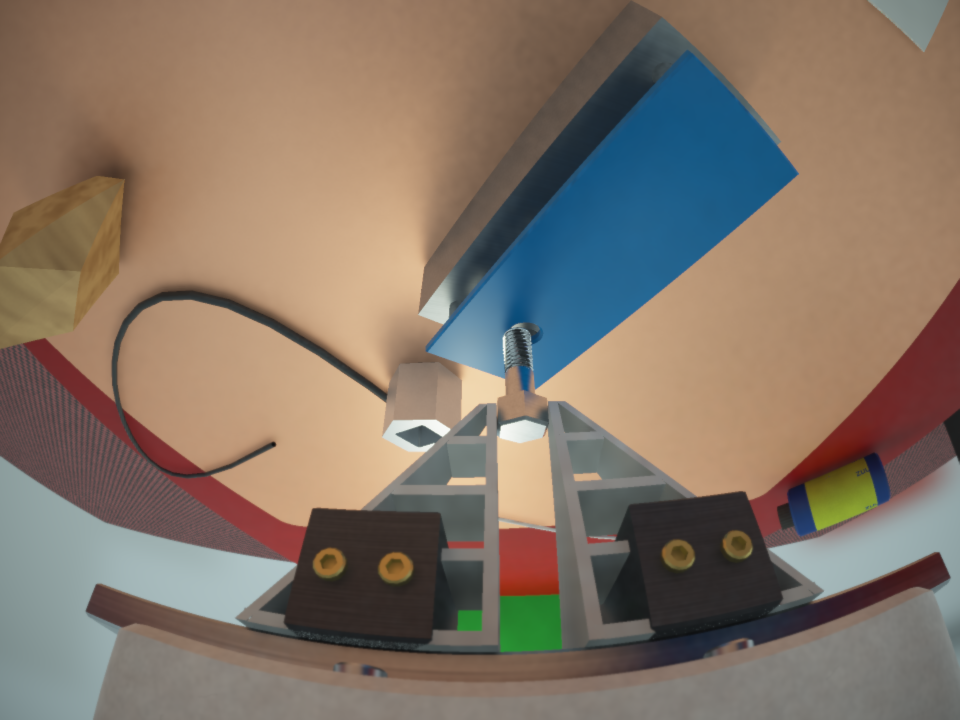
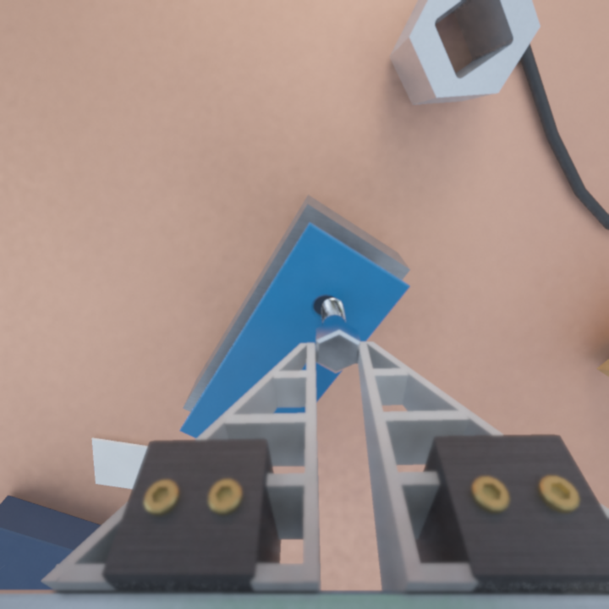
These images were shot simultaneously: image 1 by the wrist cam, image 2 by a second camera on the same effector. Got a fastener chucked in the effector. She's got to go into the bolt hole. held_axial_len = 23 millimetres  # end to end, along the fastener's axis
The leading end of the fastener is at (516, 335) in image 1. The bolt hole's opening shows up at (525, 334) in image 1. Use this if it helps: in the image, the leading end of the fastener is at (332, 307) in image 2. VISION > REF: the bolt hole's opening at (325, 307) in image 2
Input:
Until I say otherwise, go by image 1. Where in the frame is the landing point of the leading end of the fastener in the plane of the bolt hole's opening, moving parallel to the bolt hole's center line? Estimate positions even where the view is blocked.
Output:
(516, 334)

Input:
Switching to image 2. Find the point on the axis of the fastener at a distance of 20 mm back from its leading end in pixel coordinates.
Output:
(336, 345)

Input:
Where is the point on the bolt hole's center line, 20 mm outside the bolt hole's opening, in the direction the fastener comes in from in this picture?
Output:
(328, 345)

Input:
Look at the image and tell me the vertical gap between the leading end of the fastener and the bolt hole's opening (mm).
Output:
0.2 mm

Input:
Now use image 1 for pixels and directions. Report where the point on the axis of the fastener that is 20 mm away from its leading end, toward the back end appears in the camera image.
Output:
(521, 417)

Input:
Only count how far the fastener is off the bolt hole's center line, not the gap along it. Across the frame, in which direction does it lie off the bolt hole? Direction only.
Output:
left

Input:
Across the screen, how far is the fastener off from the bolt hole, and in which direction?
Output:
1.8 mm to the left

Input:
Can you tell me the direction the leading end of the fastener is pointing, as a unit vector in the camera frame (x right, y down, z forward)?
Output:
[0.00, -0.81, 0.59]

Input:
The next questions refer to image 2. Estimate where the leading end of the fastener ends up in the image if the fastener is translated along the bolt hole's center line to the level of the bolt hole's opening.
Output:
(332, 307)
